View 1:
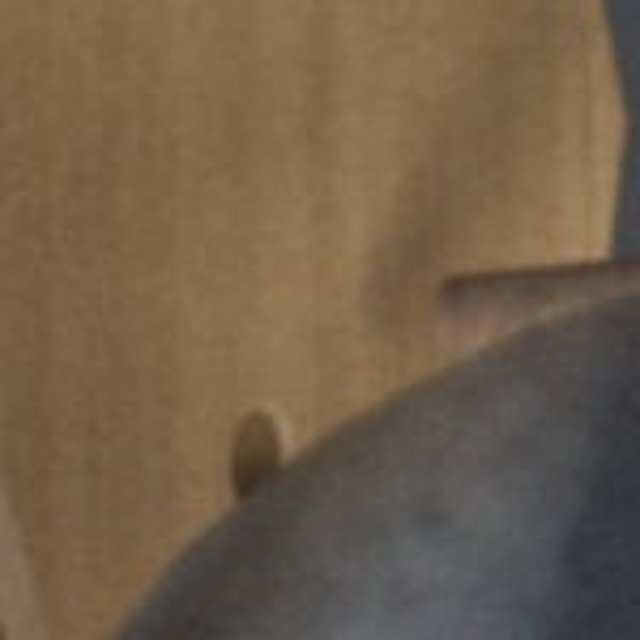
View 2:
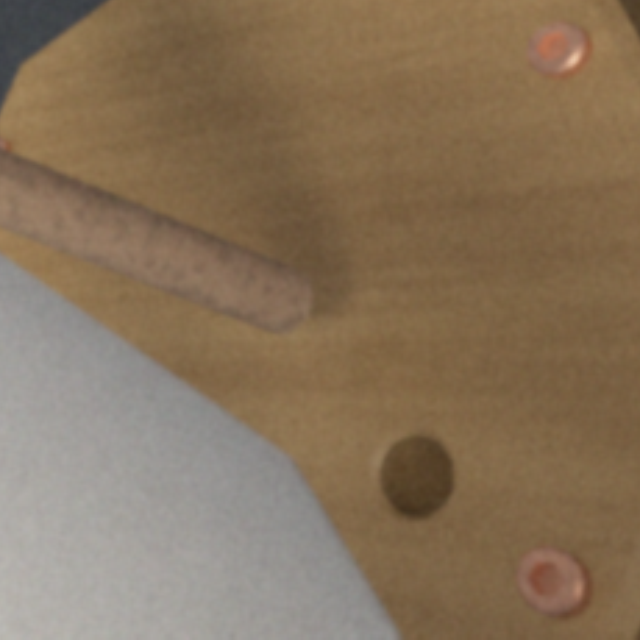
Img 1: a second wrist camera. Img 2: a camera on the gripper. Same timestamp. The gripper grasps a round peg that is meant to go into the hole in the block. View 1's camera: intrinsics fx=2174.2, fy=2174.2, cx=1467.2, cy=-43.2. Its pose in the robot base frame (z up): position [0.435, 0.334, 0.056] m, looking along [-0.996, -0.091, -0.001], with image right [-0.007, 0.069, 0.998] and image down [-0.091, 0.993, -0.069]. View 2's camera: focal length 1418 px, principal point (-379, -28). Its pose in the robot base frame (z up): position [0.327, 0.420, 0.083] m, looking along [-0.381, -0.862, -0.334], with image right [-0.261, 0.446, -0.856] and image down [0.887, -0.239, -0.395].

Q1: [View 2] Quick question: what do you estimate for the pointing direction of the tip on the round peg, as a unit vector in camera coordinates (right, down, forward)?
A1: [0.88, 0.36, 0.31]
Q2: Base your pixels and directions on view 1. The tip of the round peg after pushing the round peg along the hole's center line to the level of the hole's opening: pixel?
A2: (359, 323)
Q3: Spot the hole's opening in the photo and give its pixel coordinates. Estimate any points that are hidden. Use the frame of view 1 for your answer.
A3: (263, 460)
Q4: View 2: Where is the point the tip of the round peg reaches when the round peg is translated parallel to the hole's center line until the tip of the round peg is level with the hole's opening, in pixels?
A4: (337, 325)
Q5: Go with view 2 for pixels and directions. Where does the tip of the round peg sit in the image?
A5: (283, 300)
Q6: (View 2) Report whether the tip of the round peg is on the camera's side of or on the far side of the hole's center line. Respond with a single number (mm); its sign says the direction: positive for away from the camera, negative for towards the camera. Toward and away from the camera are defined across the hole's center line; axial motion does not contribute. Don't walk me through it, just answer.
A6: 10.6
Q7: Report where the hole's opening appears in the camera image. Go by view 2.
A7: (411, 473)
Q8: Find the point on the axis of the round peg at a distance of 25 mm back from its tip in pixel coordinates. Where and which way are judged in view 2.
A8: (39, 203)
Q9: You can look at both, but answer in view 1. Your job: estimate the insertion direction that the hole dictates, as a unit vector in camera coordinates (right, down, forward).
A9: [-1.00, 0.07, 0.00]
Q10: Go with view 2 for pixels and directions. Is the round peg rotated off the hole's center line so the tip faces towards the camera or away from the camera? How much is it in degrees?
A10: Towards, 1.3 deg
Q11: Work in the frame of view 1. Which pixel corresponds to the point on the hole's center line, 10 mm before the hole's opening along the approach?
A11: (431, 448)
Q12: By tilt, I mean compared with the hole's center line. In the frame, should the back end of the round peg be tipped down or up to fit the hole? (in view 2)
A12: up
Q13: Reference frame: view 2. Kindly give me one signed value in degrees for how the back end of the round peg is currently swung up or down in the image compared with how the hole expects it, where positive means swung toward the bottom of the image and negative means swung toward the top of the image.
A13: +2.1°
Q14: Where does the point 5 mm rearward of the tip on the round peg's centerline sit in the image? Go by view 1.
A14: (532, 309)
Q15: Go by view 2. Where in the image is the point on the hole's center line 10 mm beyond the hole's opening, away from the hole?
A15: (318, 435)
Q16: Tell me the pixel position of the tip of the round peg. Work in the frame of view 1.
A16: (456, 317)
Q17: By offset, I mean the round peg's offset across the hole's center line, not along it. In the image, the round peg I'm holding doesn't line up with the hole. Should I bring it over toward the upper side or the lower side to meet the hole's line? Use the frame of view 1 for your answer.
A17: lower
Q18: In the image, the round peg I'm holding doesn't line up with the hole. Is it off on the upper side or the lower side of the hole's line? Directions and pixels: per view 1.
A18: upper
